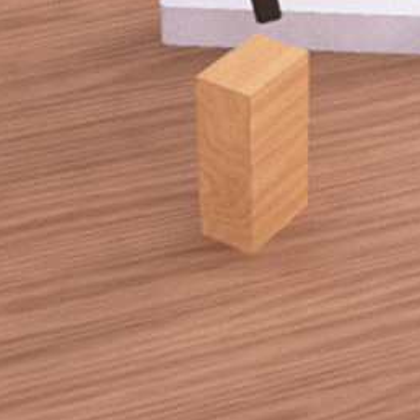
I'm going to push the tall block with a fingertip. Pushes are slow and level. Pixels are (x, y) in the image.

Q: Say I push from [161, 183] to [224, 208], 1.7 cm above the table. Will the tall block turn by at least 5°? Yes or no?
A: Yes
